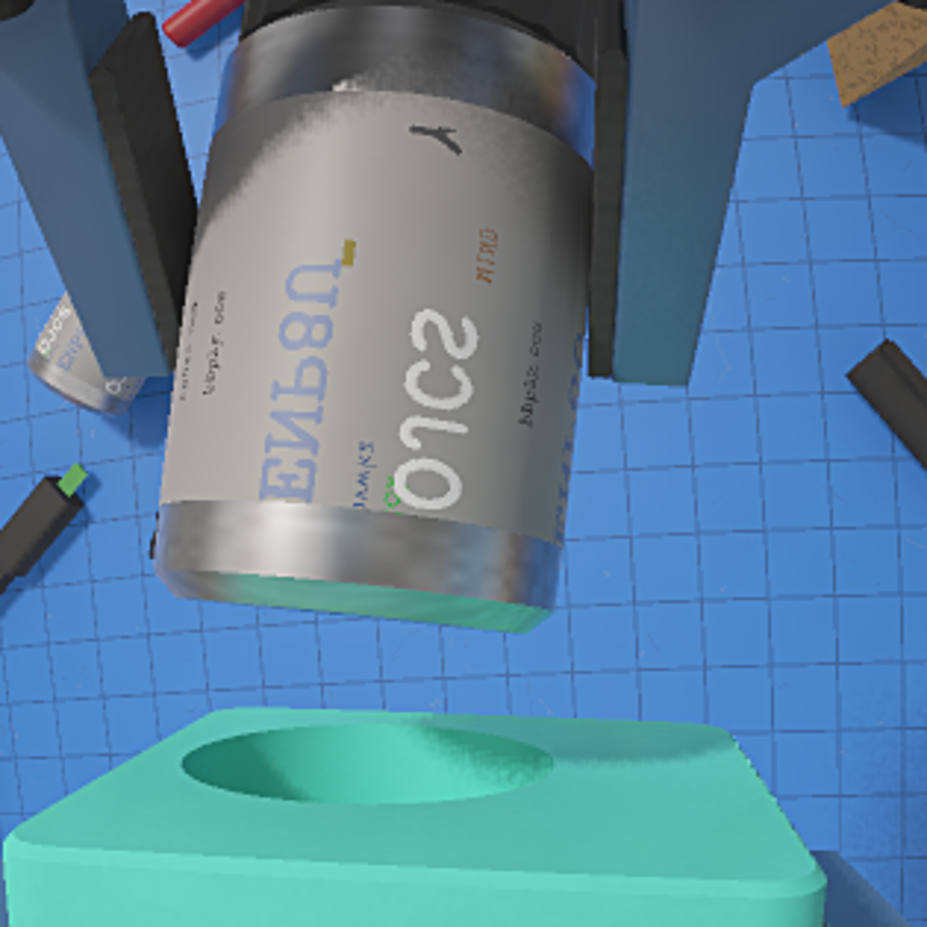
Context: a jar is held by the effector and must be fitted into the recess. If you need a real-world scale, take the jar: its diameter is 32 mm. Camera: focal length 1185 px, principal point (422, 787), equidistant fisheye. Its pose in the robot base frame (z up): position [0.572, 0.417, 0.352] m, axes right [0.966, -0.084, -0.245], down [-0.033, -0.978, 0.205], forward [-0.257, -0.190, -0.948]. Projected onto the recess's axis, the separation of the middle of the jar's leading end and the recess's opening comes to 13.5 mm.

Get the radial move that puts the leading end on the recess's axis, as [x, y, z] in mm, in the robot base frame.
[-1.2, 0.3, -8.8]
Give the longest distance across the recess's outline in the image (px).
372
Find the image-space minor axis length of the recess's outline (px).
79
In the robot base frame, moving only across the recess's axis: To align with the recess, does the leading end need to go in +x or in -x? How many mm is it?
1.2 mm -x
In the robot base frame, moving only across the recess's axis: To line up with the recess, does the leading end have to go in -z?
yes
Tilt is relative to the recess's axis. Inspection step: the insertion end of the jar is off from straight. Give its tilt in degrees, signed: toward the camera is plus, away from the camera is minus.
6°
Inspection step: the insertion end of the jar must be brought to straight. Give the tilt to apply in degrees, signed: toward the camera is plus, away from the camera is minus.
-6°
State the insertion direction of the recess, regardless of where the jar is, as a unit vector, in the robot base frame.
[-0.10, -0.99, -0.02]
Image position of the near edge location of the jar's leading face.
(351, 613)
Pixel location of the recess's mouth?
(367, 758)
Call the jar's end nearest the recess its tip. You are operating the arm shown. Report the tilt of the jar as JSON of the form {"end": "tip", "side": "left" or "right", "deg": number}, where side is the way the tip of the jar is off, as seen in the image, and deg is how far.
{"end": "tip", "side": "left", "deg": 6}
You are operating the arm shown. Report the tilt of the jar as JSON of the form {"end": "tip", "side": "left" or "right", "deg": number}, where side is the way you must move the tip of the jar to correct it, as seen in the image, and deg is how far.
{"end": "tip", "side": "right", "deg": 6}
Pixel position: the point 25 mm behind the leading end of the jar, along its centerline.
(386, 311)
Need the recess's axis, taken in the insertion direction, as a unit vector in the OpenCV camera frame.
[-0.01, 0.97, 0.23]
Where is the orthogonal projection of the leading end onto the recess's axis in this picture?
(368, 606)
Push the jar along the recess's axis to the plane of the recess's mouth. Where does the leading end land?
(351, 780)
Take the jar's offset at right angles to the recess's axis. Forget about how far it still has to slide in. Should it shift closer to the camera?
No
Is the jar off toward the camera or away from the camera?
toward the camera
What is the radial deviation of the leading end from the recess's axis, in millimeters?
8.9
